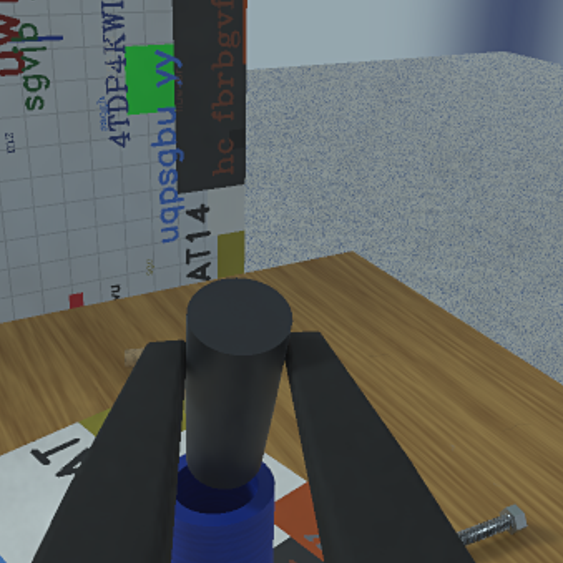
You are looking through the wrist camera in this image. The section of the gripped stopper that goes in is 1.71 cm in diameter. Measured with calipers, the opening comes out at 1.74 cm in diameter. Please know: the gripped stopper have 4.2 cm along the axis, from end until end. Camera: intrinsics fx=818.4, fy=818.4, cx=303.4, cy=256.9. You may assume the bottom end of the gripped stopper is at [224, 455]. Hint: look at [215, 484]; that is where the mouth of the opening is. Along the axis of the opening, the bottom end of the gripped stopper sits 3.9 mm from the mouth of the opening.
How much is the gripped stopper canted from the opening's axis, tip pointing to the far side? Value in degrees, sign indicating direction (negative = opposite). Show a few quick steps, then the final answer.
If it were straight, the gripped stopper would be seen about 53° from end-on
It's seen about 34° from end-on
Its top leans 53 - 34 = 19° to the near side, so its tip points to the far side
=> 19

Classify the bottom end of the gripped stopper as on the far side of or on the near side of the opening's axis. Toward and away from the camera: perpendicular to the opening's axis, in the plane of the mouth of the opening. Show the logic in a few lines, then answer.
Tip at [224, 455], opening at [215, 484]
Gap along the axis ≈ 3.9 mm
Pushed straight in, it lands at [224, 471]
Its miss has a component of 12.9 px to the far side
Scale that way ≈ 3.16 px/mm
Offset = 12.9 / 3.16 = 4.1 mm
=> Far side

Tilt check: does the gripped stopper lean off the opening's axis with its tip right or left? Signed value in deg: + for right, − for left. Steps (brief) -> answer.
Tip at [224, 455]
30 mm back along its center line: [234, 360]
If it were straight, that would be at [224, 326]
The difference has a component of 10.0 px right
At about 5.42 px/mm, that's 10.0 / 5.42 = 1.8 mm
Its top leans asin(1.8 / 30) = 3° that way, so its tip points left
=> -3
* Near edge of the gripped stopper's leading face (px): [223, 489]
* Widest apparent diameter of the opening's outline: 87 px
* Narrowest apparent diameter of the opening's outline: 56 px
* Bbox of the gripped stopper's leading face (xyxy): [186, 424, 262, 489]
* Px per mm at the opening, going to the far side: 3.2
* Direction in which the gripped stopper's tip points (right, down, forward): [-0.13, 0.73, 0.67]
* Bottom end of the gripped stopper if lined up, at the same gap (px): [215, 468]
